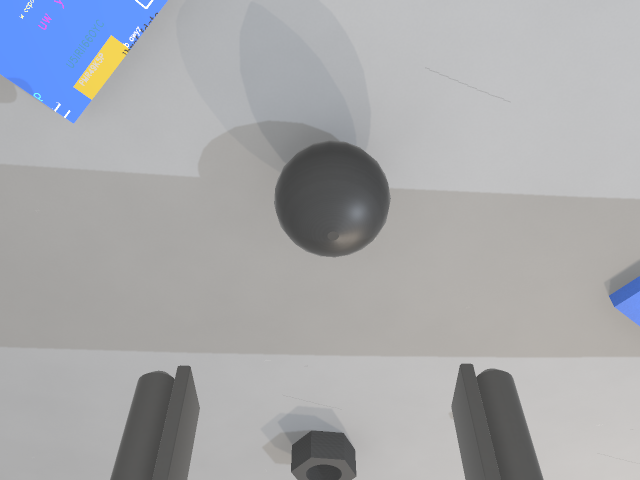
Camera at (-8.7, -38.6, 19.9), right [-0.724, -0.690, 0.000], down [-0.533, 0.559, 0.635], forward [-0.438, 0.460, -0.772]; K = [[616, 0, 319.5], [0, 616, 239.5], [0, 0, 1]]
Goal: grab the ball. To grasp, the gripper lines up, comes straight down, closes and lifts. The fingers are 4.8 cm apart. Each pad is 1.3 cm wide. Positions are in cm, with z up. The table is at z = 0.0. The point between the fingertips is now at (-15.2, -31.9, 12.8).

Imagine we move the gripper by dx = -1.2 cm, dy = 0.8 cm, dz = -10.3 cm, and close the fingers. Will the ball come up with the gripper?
No.

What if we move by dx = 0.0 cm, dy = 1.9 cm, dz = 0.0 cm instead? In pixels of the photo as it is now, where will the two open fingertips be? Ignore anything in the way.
(138, 429) and (378, 428)
